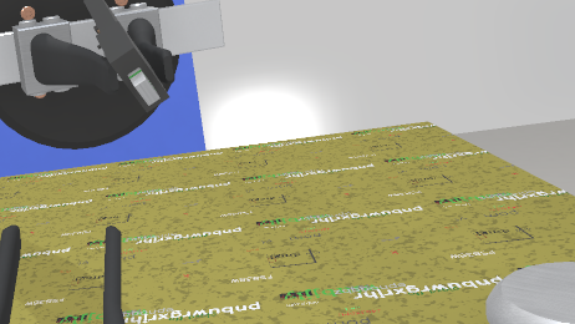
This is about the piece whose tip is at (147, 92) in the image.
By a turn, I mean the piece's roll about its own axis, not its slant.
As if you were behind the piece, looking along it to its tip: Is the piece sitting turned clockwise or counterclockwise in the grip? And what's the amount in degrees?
clockwise, 29.5 degrees
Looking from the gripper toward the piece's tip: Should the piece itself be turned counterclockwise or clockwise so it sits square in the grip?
counterclockwise
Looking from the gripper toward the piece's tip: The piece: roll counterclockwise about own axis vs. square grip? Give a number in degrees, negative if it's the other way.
-29.5
